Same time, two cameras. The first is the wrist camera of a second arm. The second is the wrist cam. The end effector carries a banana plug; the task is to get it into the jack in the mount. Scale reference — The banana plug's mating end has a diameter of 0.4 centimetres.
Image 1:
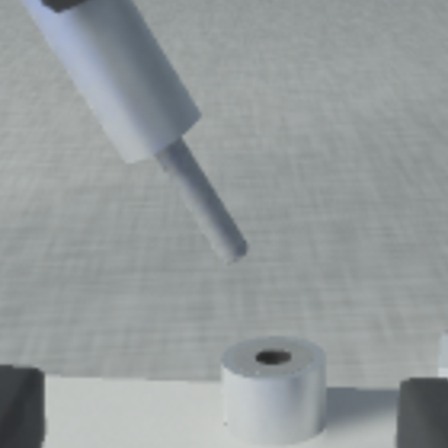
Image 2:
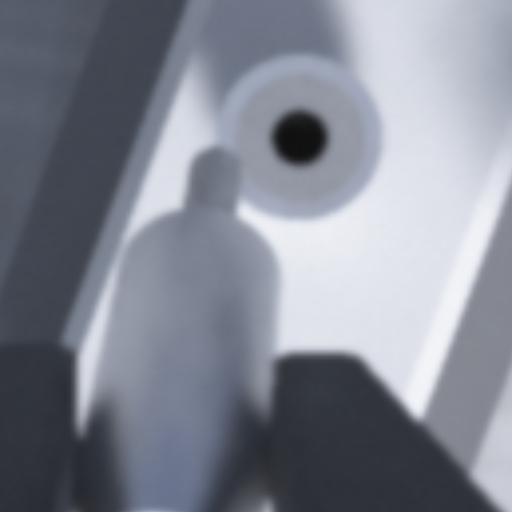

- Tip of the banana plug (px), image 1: (237,257)
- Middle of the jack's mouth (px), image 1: (273,357)
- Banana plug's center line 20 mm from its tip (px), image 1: (154,123)
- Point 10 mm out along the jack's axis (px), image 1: (270,283)
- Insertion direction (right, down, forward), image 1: [0.06, 0.91, 0.40]
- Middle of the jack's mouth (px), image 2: (299,138)
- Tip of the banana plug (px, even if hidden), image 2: (216,167)
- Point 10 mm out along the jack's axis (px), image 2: (304,129)
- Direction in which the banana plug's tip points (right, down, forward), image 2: [0.09, -0.47, 0.88]
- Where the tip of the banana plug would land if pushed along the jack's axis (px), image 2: (217,175)
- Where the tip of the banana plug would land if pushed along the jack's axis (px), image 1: (241,340)
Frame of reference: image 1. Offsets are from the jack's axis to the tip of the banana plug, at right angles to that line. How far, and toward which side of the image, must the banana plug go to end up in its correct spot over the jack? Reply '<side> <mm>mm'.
right 4.0mm
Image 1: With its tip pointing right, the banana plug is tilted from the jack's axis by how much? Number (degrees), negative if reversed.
28
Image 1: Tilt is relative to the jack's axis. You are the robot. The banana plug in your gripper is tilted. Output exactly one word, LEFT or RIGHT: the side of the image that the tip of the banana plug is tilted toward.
RIGHT
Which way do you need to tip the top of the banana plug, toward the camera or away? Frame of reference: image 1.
away
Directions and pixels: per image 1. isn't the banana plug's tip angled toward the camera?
no
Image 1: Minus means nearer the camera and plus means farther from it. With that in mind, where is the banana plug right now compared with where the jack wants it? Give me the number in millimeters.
+5.8 mm
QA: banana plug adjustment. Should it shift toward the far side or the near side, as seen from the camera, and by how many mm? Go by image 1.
Near side, 5.8 mm
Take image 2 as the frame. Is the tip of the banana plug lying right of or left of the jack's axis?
Left
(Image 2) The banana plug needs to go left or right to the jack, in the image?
Right
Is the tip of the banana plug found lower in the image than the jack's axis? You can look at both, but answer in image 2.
Yes
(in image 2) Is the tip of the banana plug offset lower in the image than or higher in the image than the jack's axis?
Lower
